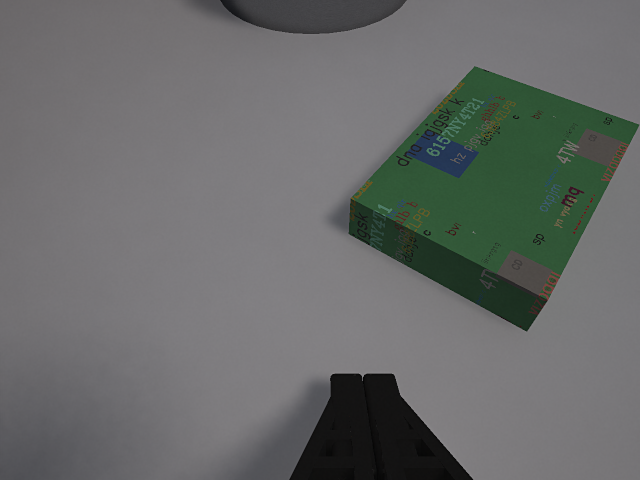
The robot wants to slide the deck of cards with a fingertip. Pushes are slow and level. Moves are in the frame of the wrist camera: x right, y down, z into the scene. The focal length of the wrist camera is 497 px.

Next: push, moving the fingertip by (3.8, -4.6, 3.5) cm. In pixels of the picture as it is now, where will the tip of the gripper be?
(462, 233)

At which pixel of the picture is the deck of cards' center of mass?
(496, 178)

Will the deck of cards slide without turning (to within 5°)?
Yes.

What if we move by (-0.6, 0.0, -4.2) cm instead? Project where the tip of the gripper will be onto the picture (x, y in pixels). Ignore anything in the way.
(351, 470)

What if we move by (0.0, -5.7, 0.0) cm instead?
(362, 189)
